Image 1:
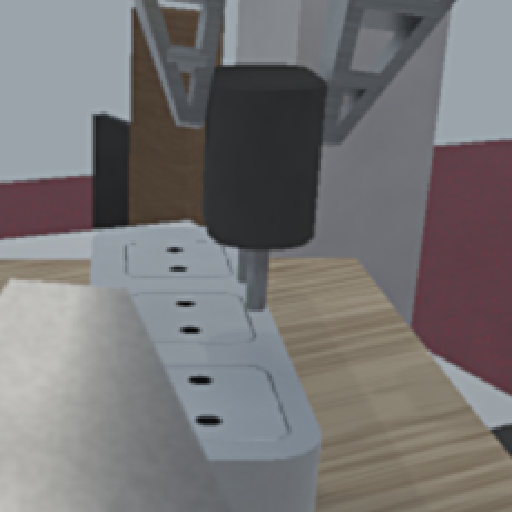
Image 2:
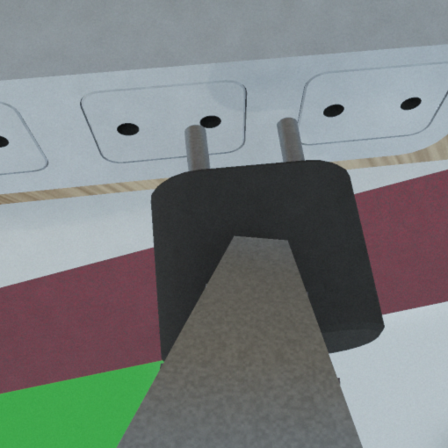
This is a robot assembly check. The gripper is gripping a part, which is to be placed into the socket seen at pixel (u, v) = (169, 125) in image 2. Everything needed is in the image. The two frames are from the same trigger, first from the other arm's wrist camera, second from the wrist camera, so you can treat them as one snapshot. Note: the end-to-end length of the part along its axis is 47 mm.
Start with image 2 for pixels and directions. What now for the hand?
Shift the part 15.4 mm to the left and 12.1 mm away from the viewer. Then push it straight in.
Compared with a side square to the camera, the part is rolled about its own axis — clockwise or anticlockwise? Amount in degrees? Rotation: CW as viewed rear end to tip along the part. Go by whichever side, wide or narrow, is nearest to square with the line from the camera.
Clockwise, 7°
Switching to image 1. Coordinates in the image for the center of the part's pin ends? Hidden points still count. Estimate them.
x=250, y=295
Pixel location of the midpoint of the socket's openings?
x=187, y=316
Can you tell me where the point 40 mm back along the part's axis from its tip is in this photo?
x=262, y=107
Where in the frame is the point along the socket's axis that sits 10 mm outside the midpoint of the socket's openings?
x=189, y=275
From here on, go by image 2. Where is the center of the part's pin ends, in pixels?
x=241, y=125
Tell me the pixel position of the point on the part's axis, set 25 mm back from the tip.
x=257, y=236
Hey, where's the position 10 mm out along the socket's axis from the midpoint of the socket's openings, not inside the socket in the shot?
x=172, y=162
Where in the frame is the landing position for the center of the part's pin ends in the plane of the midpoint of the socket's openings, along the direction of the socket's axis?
x=235, y=85
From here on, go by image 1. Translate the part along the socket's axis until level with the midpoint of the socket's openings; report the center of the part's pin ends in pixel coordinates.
x=248, y=339
